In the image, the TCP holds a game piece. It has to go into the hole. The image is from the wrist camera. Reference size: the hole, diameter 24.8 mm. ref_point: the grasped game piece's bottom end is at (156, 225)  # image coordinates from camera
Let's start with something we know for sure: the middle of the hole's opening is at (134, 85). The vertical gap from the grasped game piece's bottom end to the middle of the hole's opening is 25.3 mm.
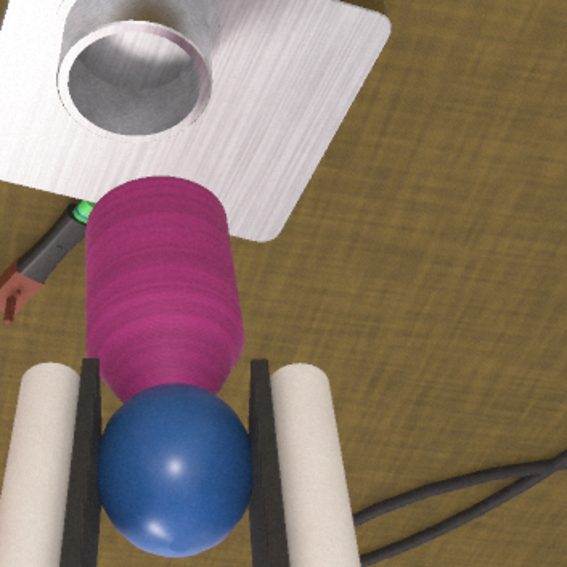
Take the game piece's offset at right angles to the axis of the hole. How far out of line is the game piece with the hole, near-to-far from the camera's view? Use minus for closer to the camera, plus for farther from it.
+10.2 mm
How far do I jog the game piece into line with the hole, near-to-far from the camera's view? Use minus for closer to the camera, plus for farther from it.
-10.2 mm
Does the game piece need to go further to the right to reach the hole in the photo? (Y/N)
N
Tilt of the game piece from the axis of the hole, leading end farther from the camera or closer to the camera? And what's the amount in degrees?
0°
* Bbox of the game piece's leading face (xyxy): [89, 176, 223, 272]
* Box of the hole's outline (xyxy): [68, 31, 200, 135]
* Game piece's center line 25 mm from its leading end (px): (165, 346)
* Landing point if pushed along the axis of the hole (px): (159, 128)
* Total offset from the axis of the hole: 11.4 mm
